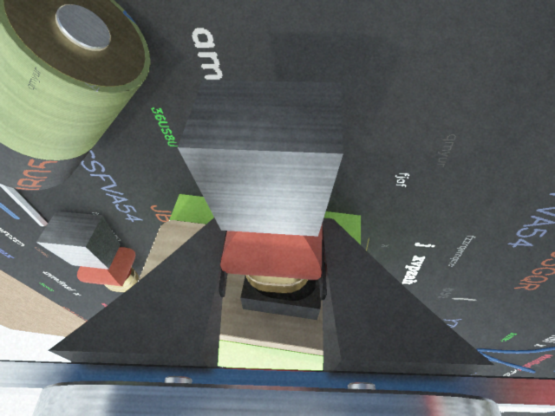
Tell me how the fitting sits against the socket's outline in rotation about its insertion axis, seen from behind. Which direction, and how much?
Counterclockwise, 3 degrees
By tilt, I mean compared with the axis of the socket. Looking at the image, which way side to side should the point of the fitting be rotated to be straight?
Left
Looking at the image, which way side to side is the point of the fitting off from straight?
Right
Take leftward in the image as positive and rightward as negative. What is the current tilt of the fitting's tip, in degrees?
-2°
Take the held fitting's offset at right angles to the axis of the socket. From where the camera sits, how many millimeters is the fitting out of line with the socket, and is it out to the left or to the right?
2.2 mm, to the left
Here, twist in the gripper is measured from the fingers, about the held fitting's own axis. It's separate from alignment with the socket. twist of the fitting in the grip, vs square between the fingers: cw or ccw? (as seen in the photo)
cw
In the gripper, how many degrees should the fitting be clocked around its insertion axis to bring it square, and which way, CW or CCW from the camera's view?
4° CCW
